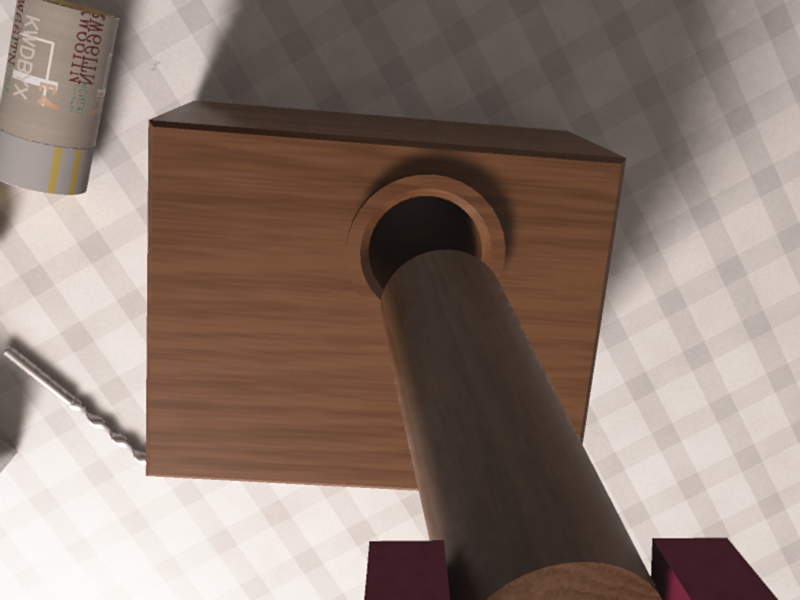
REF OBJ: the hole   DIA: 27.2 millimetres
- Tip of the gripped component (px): [441, 306]
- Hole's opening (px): [426, 254]
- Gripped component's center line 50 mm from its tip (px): [495, 456]
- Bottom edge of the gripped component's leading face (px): [439, 360]
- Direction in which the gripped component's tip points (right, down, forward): [-0.12, -0.43, 0.89]
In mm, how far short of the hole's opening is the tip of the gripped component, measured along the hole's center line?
Hard to tell from nearly end-on: probably 31 to 54 mm. A side view would help.
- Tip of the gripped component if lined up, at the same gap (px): [440, 300]
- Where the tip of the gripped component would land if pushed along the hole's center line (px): [426, 259]
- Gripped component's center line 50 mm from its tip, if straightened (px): [473, 407]
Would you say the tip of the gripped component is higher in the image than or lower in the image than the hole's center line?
Lower
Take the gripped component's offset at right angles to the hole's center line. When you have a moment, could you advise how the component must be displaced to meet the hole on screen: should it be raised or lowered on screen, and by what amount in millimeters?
Raised, 1.4 mm
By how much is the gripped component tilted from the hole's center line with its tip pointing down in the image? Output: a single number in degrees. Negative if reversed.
-9
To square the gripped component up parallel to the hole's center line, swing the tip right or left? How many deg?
Right, 4°
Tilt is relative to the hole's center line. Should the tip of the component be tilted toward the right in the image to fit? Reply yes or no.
yes
